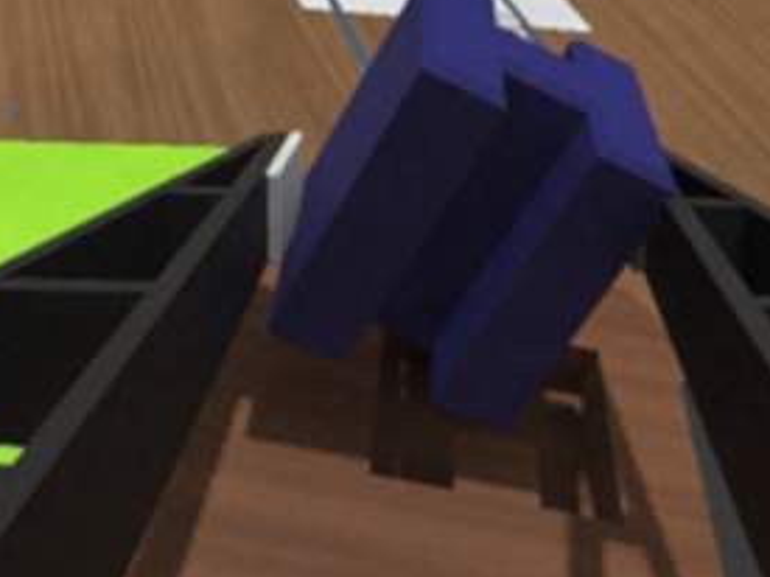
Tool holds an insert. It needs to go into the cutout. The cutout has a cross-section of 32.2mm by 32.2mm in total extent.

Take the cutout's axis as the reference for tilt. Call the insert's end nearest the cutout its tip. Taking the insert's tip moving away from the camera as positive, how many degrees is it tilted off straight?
-5.5°

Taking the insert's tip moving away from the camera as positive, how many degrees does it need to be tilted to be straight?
5.5°

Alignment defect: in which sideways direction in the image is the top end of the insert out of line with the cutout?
Right

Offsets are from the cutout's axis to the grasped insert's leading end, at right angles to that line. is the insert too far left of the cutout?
yes

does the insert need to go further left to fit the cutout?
no

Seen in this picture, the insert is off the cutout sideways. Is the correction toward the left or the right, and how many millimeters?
Toward the right, 17.1 mm
